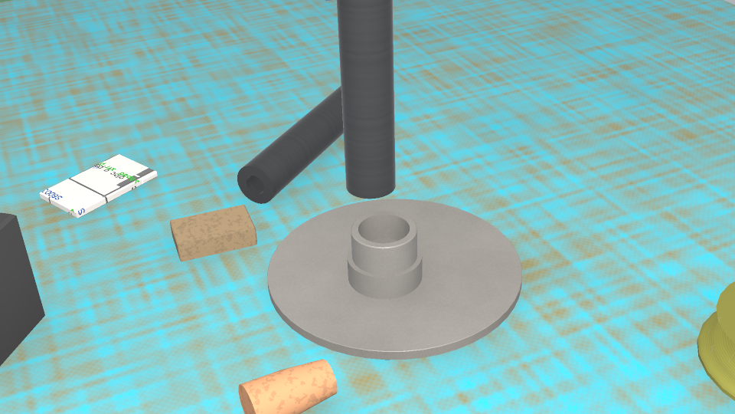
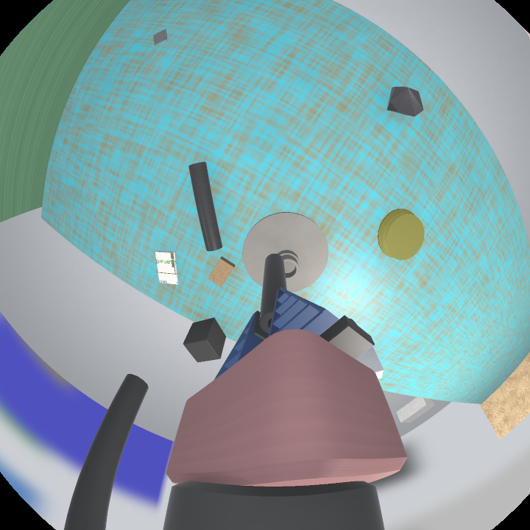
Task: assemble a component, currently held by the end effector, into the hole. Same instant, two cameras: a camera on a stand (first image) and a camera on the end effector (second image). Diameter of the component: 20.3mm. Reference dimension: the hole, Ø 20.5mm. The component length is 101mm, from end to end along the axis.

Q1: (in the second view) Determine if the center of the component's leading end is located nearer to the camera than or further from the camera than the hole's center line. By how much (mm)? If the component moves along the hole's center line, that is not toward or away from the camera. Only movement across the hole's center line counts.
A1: Nearer, 13.9 mm
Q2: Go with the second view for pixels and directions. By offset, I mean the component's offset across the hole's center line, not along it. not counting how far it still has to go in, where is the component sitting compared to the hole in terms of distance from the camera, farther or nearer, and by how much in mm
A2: nearer, 13.9 mm
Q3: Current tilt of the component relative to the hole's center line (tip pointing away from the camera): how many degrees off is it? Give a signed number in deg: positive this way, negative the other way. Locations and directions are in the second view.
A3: 0.0
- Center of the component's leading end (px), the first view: (370, 185)
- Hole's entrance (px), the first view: (383, 228)
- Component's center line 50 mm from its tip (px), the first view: (367, 72)
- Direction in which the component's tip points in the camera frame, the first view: [0.03, 0.84, 0.54]
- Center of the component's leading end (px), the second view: (274, 262)
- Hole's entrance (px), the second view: (287, 269)
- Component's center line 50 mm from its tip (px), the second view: (274, 285)
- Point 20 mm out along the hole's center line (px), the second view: (288, 277)
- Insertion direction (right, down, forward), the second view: [0.00, -0.40, 0.92]
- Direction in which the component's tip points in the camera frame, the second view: [0.00, -0.40, 0.92]
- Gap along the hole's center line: 8.6 mm
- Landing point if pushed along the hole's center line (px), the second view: (274, 259)
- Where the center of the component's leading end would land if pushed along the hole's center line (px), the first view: (371, 203)
